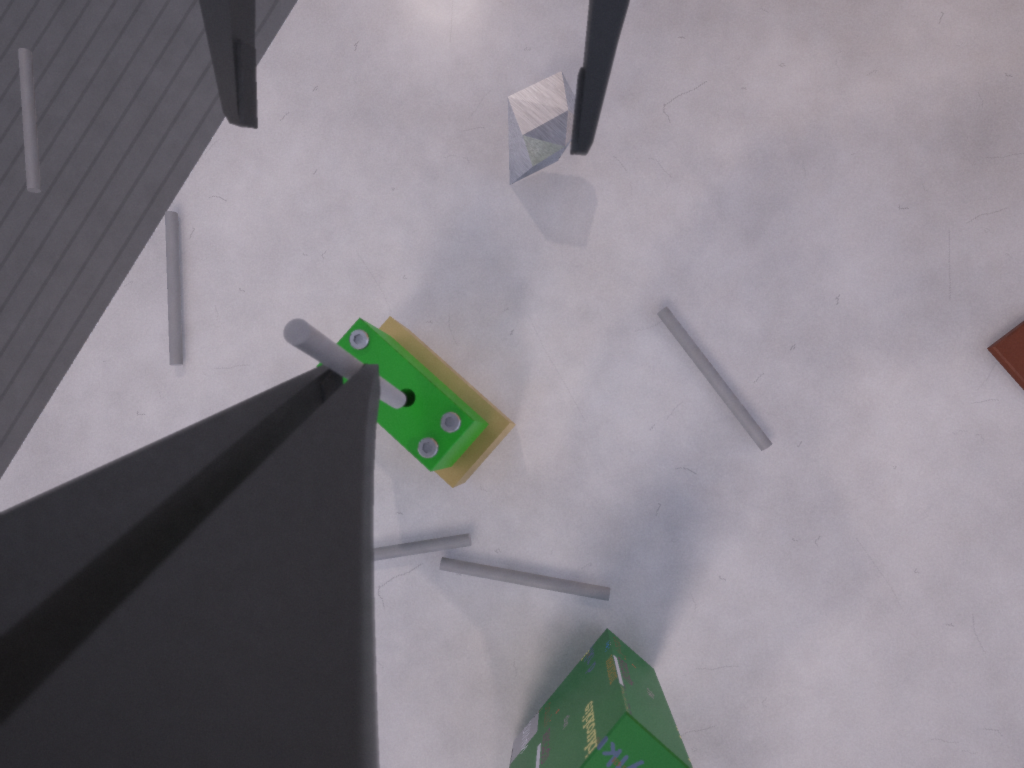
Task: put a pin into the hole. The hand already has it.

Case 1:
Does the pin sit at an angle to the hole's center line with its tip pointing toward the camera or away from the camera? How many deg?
2.2 deg toward
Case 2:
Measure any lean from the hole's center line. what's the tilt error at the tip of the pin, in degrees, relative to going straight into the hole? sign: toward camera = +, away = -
+2.2°
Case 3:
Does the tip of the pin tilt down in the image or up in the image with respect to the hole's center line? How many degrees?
6.6 deg down
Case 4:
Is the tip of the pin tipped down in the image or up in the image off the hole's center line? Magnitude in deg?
6.6 deg down
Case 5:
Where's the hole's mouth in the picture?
(406, 397)
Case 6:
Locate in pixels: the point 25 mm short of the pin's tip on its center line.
(371, 382)
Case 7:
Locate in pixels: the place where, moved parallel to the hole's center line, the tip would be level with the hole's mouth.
(407, 402)
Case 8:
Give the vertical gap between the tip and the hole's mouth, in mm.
12.1
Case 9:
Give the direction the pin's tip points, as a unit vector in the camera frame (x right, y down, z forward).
[0.09, 0.21, 0.97]
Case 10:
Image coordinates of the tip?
(397, 399)
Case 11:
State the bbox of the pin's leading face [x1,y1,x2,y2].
[389, 391, 405, 408]
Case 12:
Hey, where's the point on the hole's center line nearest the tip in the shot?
(396, 395)
